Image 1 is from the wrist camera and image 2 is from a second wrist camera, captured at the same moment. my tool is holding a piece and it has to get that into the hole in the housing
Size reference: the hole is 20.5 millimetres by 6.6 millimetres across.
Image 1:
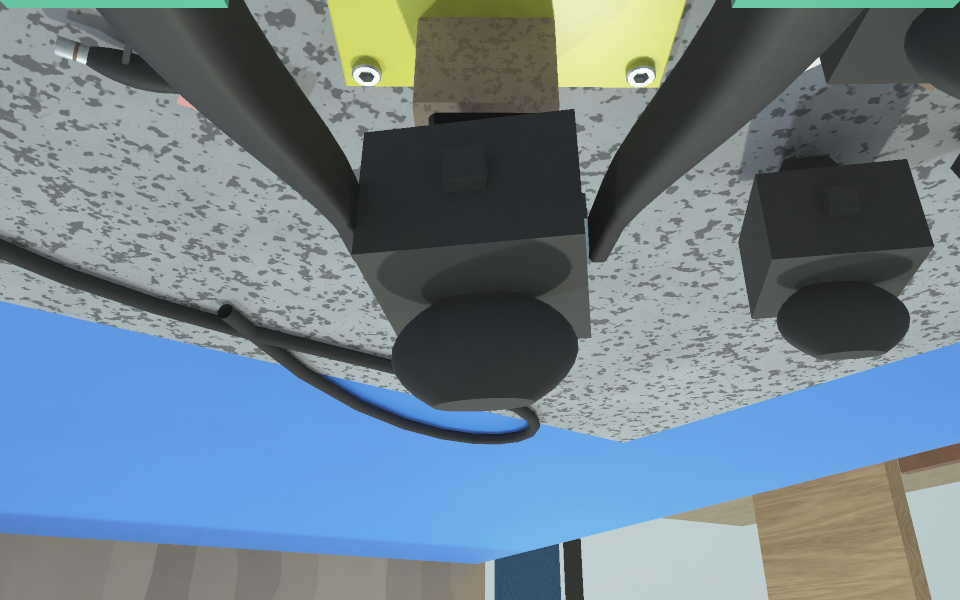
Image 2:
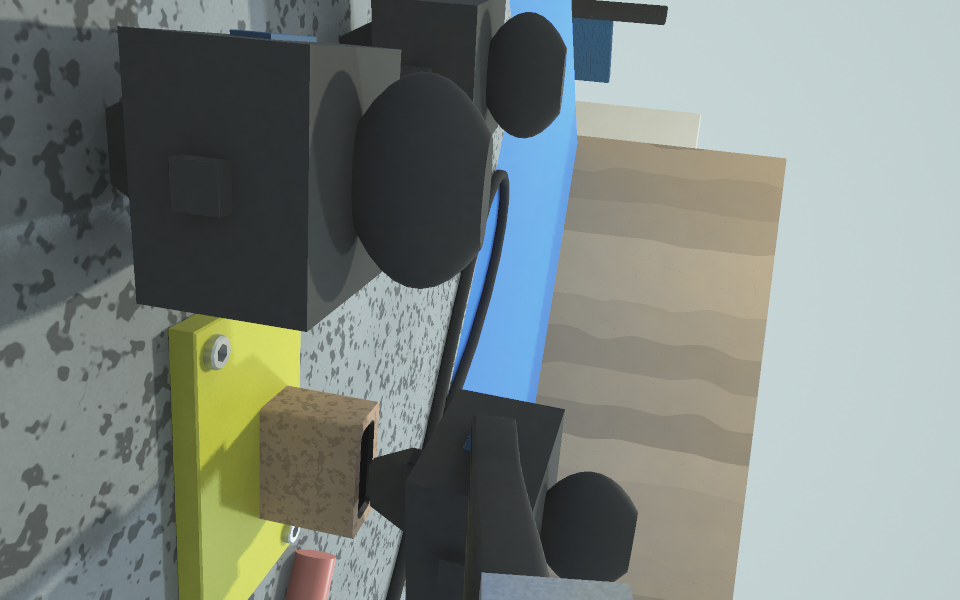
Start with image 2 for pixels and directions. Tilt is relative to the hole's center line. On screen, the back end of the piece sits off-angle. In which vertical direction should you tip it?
Up

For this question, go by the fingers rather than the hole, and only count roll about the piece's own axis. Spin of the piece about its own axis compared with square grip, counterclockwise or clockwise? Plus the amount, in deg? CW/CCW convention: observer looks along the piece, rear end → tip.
Counterclockwise, 9°

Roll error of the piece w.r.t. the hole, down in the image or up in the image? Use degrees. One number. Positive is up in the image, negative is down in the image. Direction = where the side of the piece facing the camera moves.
-9

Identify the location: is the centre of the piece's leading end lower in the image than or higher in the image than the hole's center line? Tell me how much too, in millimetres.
Lower, 2.4 mm

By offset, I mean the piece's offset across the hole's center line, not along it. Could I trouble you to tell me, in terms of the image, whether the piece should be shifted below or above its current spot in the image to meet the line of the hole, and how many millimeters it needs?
Above, 2.4 mm

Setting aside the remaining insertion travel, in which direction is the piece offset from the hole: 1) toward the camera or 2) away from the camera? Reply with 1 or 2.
1

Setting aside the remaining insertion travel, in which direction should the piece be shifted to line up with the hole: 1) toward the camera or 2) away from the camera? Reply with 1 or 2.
2

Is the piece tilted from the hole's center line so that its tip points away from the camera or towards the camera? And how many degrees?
Away, 3°

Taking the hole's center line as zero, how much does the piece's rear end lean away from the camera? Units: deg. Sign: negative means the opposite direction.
-3
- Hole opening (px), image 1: [485, 127]
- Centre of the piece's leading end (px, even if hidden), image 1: [482, 126]
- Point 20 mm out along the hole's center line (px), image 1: [485, 212]
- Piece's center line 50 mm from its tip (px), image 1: [483, 364]
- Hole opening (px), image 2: [366, 469]
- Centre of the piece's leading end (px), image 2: [372, 482]
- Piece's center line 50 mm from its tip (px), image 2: [599, 534]
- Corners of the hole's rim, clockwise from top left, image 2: [373, 422], [369, 501], [358, 517], [362, 435]
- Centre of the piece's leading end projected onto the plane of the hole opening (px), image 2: [360, 479]
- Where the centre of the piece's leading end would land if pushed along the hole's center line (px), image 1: [482, 115]
